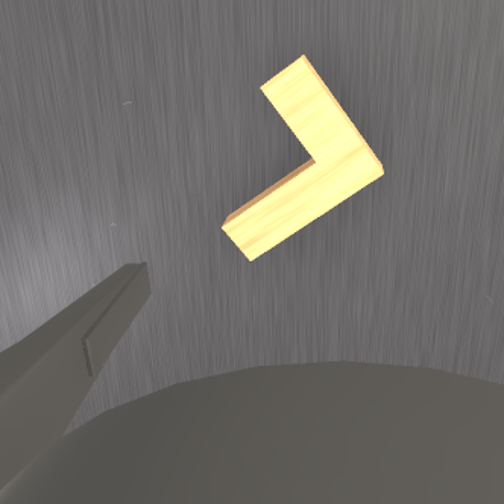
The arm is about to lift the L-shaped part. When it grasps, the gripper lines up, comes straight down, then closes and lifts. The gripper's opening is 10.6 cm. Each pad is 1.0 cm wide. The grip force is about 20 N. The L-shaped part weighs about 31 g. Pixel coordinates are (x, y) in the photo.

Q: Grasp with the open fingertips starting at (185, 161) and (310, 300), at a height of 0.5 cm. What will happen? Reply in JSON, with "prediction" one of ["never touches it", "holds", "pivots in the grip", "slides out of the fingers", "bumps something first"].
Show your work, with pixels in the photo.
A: Way in: clear.
The fingers overlap it by 1.1 cm from their tips.
Width at the pads: 2.4 cm
Once gripped, the pads press on it head-on.
Weight: about 31 g
Center of mass: (304, 167), 5.0 cm horizontally from the middle of where it's gripped
The pads can hold that.
Answer: {"prediction": "holds"}
